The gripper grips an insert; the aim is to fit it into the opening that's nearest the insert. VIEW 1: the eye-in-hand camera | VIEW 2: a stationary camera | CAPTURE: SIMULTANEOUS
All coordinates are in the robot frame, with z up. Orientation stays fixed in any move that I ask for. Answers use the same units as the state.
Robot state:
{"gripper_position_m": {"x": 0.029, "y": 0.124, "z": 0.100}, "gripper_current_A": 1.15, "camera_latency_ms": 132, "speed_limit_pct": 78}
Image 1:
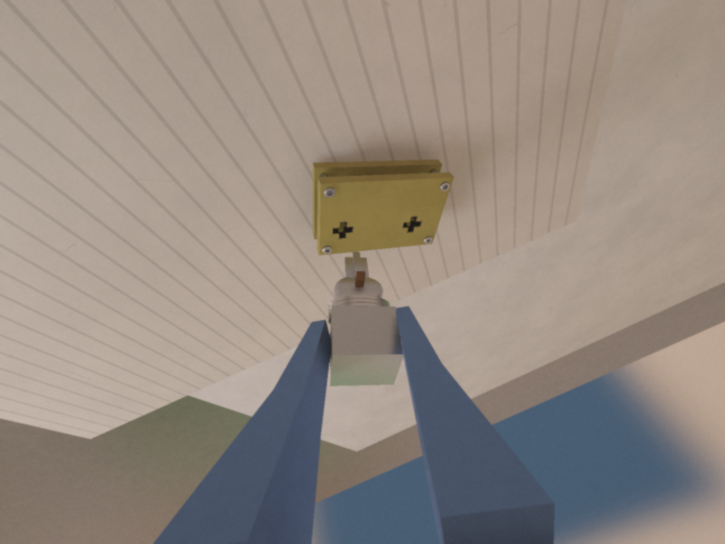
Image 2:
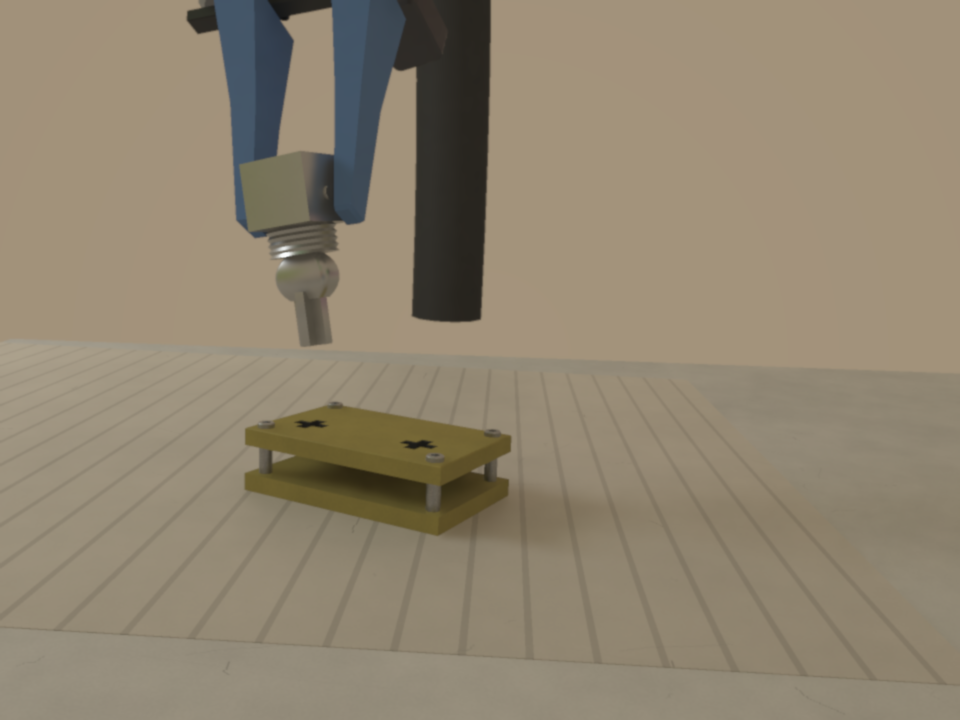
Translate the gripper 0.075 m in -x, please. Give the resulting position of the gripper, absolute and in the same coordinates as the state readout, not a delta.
{"x": -0.046, "y": 0.124, "z": 0.100}
